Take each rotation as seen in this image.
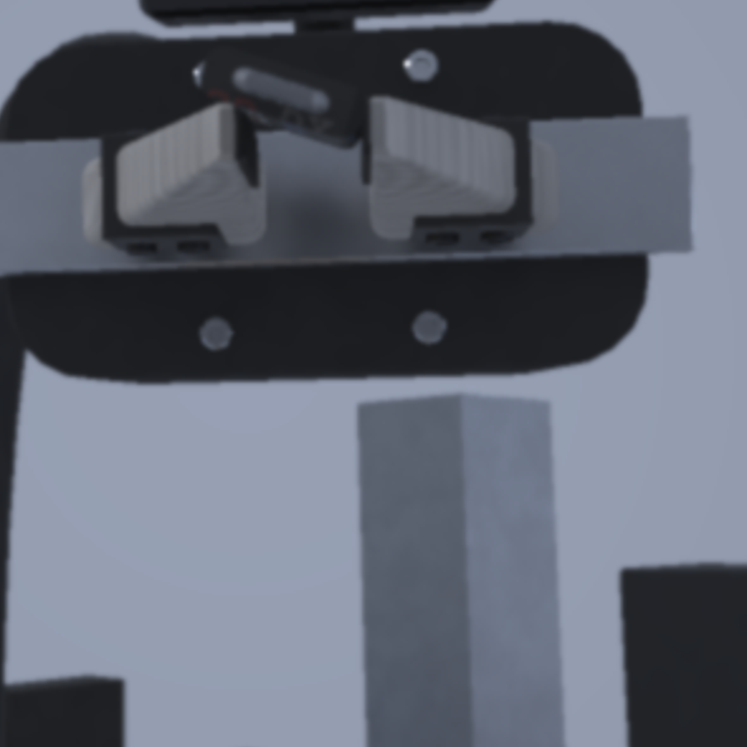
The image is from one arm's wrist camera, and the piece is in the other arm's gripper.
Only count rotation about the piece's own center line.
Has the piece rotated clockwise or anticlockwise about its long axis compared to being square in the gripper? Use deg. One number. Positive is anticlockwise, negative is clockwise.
-19.8
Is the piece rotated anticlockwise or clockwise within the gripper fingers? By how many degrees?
19.8° clockwise
